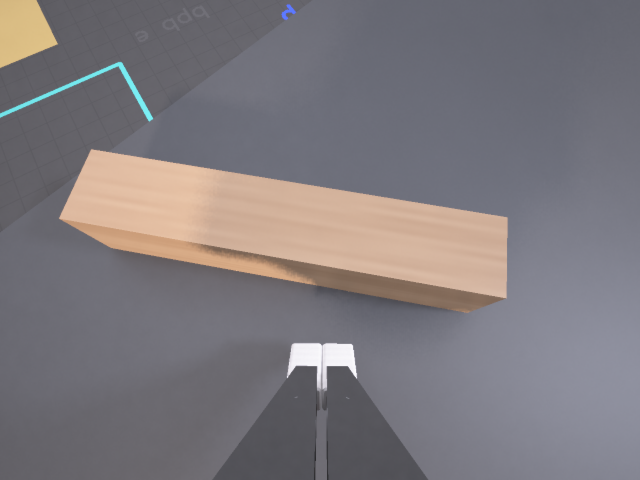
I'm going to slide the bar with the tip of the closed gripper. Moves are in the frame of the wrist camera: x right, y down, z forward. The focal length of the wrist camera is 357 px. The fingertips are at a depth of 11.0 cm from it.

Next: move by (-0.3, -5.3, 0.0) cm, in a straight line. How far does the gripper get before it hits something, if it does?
About 2.2 cm

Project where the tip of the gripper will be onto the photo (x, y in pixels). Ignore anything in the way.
(313, 179)

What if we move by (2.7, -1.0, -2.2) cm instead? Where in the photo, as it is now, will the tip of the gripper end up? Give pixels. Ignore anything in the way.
(433, 339)

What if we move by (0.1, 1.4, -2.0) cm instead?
(327, 436)
